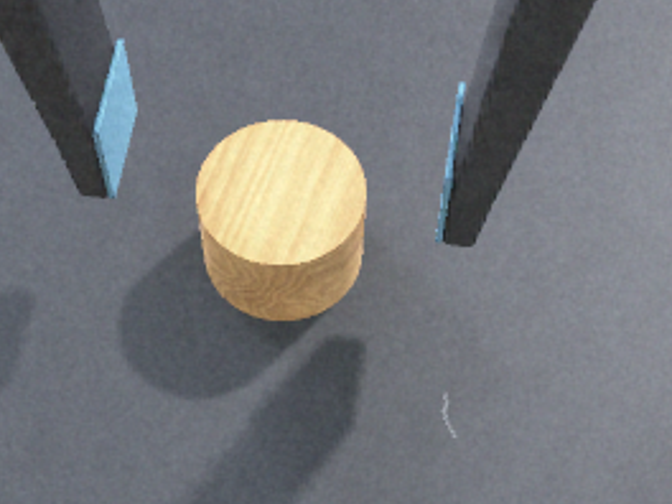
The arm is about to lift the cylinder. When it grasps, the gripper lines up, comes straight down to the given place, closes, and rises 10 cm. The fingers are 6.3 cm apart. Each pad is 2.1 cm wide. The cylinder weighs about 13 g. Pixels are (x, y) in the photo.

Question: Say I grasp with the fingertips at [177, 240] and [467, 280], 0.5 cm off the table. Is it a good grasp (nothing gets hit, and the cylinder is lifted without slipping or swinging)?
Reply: Yes
